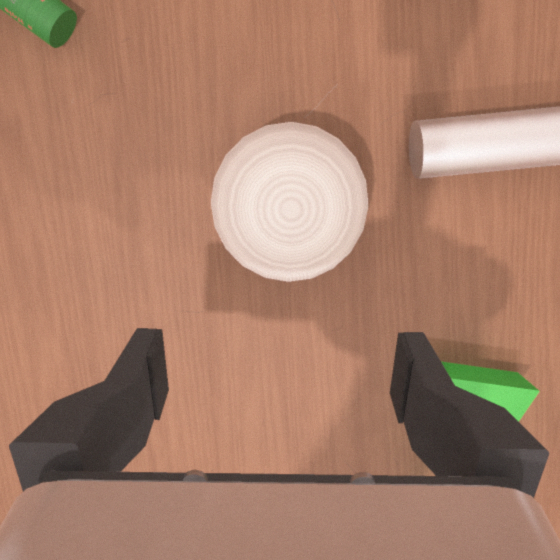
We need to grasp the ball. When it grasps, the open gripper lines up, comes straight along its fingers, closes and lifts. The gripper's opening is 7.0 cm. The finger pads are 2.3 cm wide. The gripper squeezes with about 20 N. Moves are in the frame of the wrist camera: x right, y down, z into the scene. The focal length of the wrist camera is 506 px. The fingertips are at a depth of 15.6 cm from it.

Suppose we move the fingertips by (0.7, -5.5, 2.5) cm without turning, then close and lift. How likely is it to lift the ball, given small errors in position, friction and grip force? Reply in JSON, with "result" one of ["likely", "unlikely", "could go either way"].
{"result": "likely"}
